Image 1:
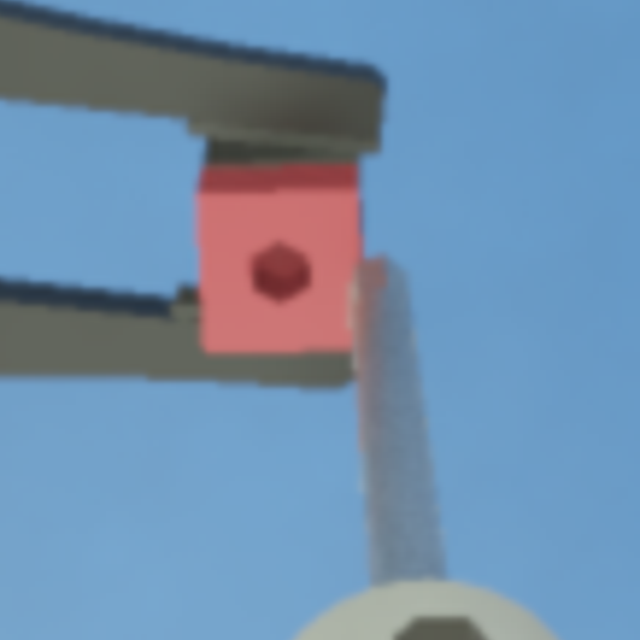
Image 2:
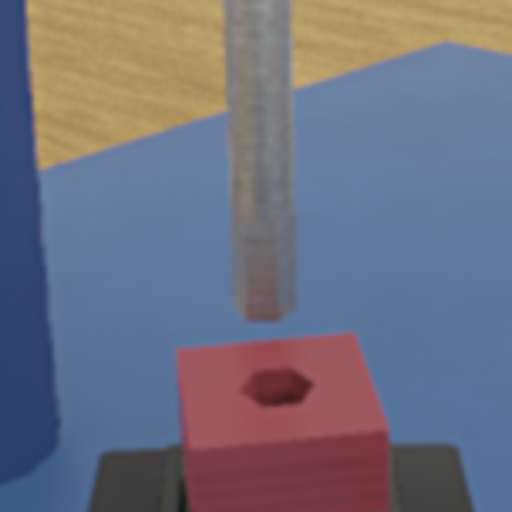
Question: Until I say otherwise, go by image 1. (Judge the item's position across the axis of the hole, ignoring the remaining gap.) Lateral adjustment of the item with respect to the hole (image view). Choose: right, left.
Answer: Left
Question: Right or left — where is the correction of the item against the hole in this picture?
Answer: Left
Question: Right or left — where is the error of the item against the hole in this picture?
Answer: Right
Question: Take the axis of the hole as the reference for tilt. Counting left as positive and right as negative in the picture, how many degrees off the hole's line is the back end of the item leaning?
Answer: -2°
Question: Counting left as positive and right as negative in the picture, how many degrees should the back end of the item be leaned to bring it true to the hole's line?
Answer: 2°
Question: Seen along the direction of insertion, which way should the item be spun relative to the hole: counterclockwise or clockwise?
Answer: It should be spun counterclockwise.
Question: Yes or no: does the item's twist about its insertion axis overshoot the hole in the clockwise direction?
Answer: Yes
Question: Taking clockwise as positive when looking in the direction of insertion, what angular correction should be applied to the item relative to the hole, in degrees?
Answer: -13°
